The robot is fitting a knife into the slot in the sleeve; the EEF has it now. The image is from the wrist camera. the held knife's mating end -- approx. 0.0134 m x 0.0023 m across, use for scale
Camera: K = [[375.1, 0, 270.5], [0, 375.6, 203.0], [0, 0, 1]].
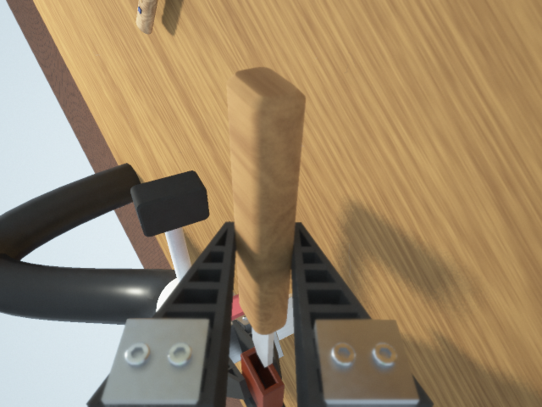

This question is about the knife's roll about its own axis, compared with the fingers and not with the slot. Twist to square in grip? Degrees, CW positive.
+29°
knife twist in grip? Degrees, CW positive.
-29°
